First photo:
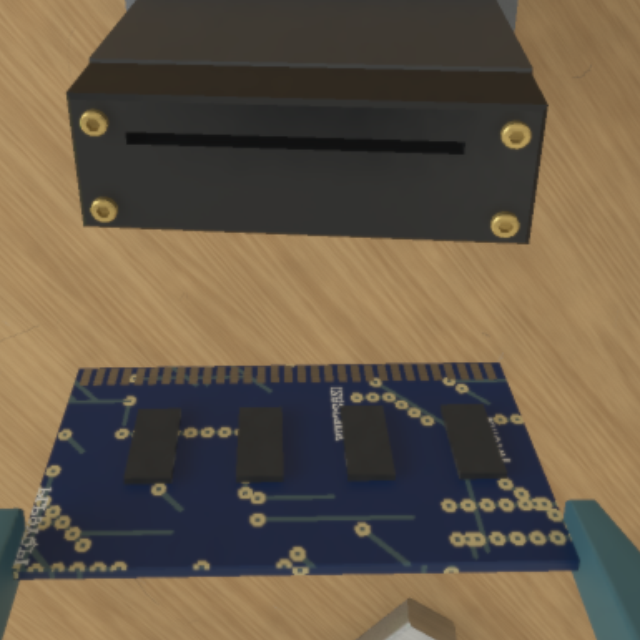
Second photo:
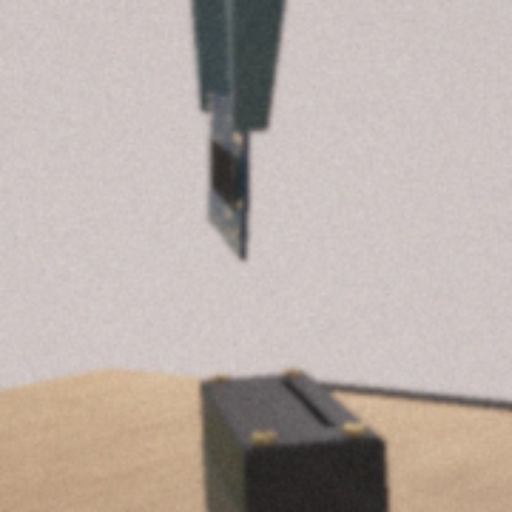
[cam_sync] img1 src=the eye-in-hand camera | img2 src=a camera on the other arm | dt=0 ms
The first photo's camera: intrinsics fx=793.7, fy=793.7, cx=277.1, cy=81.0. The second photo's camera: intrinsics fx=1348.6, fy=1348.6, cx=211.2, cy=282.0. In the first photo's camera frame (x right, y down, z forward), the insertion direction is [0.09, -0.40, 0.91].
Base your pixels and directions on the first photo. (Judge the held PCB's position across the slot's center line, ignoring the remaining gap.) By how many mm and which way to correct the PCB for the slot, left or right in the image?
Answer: 4.1 mm left
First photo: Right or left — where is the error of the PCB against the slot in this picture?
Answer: Right
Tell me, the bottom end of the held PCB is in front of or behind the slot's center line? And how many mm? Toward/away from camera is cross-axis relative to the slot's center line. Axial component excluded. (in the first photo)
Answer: behind, 16.5 mm
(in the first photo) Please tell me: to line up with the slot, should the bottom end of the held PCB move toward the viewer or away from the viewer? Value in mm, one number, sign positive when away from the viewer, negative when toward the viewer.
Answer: -16.5
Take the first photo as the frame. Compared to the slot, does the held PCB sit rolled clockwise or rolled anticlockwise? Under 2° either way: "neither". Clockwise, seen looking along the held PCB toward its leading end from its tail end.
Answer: neither
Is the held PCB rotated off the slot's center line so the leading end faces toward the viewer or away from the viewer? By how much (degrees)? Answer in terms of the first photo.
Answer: away, 4°
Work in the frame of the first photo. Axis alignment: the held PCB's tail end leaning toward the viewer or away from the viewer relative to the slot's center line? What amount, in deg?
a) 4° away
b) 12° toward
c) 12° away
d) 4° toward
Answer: d
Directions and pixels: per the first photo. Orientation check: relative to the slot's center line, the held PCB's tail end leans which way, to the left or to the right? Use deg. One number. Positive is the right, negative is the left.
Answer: 5
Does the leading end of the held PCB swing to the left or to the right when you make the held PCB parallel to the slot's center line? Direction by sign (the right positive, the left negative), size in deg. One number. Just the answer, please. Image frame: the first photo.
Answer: 5
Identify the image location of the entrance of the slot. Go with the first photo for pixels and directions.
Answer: [292, 143]
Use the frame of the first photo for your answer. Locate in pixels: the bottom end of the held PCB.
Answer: [289, 368]
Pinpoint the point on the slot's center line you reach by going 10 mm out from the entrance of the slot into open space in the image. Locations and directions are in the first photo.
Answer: [288, 169]
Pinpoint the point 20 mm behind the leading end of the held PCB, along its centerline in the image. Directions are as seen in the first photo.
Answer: [293, 474]
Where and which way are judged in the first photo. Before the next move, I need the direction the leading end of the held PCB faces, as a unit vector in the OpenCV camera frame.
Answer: [-0.01, -0.34, 0.94]
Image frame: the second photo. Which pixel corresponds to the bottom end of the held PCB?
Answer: [226, 239]
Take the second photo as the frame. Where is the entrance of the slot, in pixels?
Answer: [304, 401]
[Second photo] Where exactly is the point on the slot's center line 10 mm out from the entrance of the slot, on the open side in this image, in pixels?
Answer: [302, 360]
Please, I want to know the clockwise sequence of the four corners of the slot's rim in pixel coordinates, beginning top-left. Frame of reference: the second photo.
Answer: [278, 380], [288, 379], [336, 426], [324, 427]
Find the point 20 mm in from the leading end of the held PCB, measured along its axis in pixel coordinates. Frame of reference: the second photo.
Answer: [227, 155]
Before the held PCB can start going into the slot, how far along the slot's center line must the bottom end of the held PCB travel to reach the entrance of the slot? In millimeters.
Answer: 40.7 mm
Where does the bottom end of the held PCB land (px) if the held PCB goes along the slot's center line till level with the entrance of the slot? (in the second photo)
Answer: [237, 408]
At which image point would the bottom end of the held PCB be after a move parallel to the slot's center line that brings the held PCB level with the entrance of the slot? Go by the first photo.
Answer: [304, 218]
